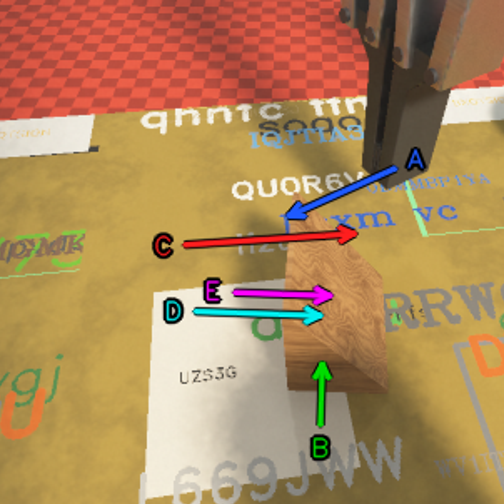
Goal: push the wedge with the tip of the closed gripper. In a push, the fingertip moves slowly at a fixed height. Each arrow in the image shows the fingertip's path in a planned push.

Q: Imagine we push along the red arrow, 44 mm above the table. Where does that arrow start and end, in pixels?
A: From (185, 244) to (353, 233)

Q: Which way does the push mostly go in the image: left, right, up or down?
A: right

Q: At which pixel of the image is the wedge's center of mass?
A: (325, 306)

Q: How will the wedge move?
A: It slides, and turns clockwise by about 55° (seen from above).
